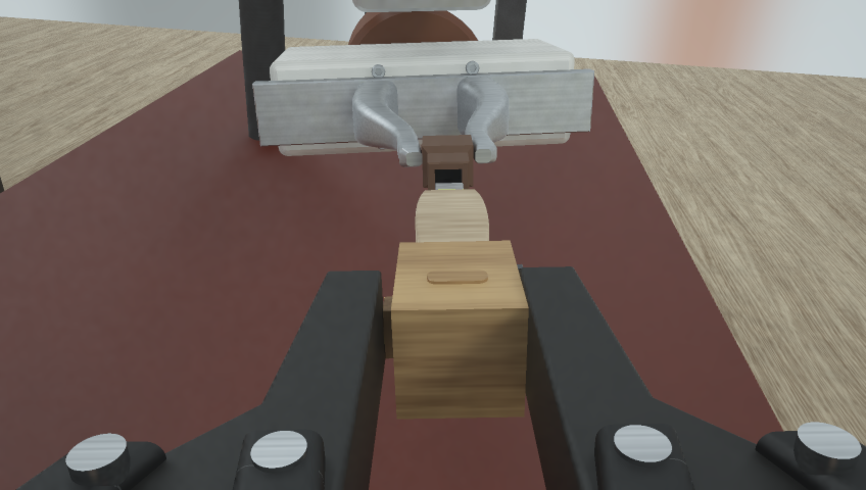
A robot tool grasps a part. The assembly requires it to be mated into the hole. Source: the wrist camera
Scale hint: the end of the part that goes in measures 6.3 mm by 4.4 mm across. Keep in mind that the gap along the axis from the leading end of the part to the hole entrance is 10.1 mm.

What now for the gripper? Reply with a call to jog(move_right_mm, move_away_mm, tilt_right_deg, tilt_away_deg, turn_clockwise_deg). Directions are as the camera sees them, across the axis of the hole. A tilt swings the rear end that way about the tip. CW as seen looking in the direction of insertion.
jog(0.0, 0.0, 0, 0, 0)
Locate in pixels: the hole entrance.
[448, 178]
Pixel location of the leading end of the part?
[449, 191]
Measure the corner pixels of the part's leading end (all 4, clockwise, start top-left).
[435, 182], [462, 182], [462, 200], [436, 200]
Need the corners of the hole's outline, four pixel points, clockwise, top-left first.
[434, 169], [462, 169], [462, 187], [435, 188]
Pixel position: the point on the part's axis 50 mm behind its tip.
[455, 286]
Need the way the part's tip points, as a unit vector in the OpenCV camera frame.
[0.00, -0.39, 0.92]
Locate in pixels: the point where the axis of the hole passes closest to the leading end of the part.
[449, 191]
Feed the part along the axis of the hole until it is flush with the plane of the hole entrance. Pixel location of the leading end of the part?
[448, 178]
